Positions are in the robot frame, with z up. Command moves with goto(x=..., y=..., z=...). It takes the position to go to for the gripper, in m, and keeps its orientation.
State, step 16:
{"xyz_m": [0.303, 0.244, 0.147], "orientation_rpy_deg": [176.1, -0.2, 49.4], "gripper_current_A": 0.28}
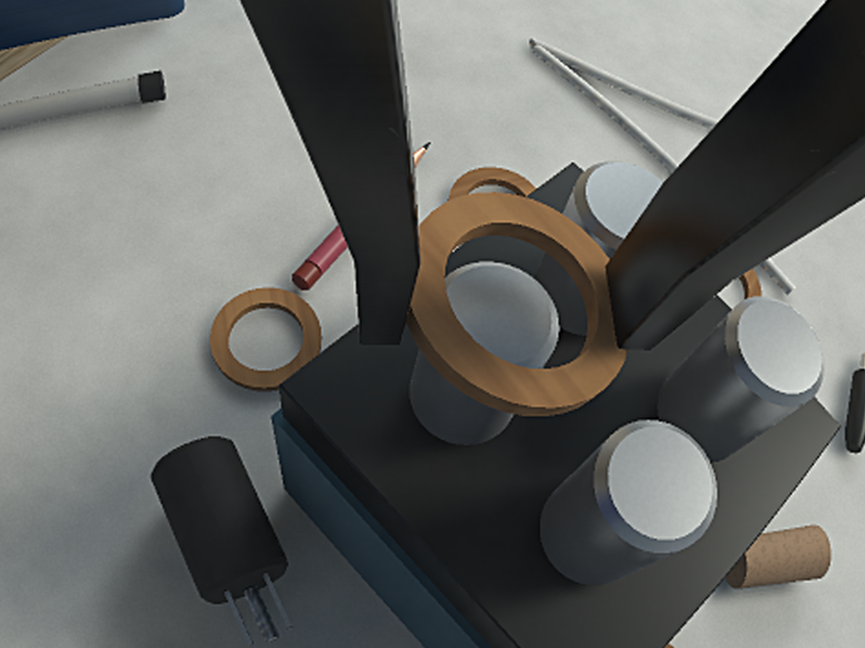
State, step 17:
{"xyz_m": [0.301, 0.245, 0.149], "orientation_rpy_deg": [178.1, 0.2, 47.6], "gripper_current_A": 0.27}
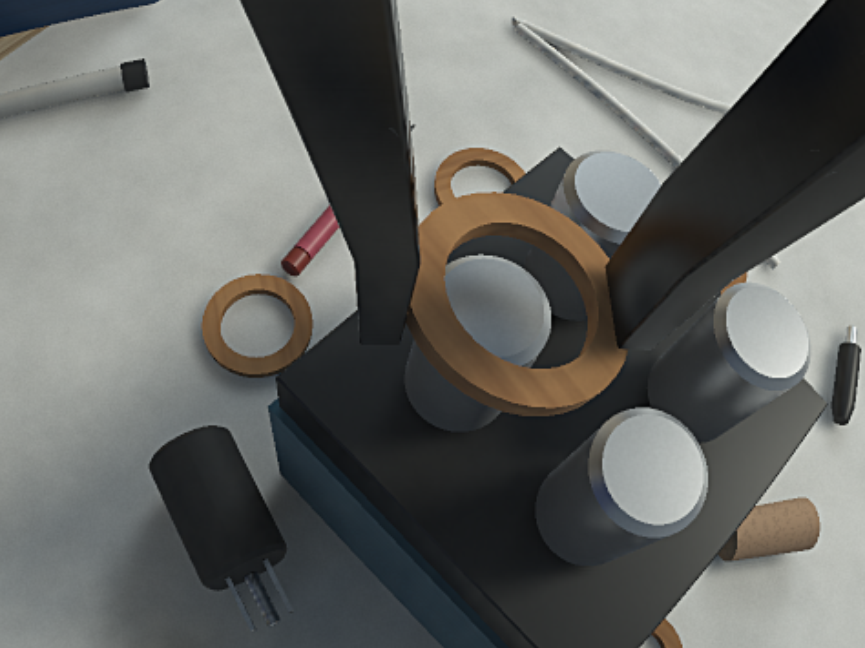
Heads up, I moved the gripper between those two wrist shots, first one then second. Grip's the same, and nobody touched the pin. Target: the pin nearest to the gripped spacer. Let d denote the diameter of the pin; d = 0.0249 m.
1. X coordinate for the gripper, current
0.301
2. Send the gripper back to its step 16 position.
goto(x=0.303, y=0.244, z=0.147)
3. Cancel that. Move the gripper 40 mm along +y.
goto(x=0.301, y=0.285, z=0.149)
